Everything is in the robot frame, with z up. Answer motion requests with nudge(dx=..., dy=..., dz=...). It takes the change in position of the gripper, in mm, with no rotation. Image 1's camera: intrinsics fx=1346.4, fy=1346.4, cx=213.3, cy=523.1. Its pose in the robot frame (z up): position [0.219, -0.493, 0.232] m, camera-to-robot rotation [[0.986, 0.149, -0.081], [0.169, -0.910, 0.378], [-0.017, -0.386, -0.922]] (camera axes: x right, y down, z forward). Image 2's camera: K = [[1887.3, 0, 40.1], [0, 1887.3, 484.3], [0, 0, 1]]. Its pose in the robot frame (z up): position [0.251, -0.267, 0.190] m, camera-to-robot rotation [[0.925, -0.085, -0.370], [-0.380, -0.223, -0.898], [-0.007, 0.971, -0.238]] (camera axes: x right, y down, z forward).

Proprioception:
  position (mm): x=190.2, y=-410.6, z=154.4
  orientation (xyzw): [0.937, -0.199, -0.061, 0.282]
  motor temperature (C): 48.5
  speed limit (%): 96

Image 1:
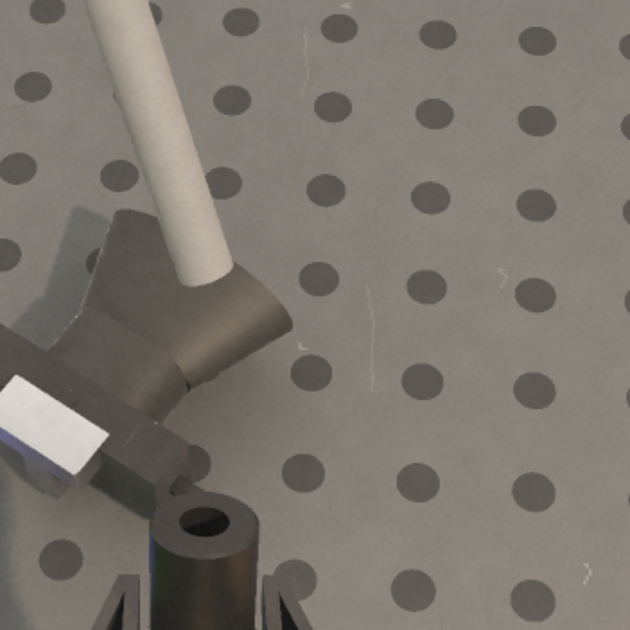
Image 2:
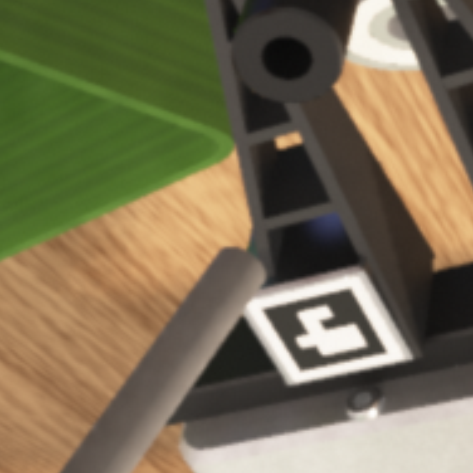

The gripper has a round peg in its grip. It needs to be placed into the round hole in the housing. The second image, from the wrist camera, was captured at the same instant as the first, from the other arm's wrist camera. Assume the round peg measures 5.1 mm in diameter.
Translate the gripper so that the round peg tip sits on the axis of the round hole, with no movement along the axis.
nudge(dx=-0.1, dy=2.0, dz=-1.2)
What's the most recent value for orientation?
[0.937, -0.199, -0.061, 0.282]
